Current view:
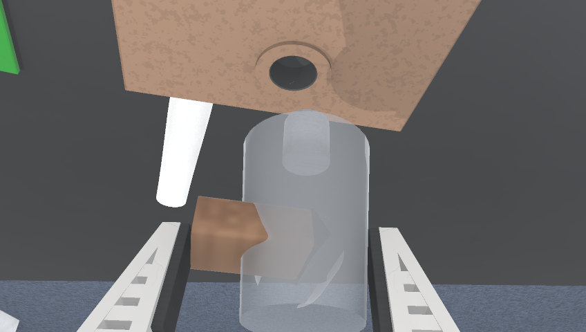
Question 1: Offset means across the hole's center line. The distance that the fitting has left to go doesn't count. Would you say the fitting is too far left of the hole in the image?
No
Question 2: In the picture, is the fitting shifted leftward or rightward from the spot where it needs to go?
It's shifted rightward.
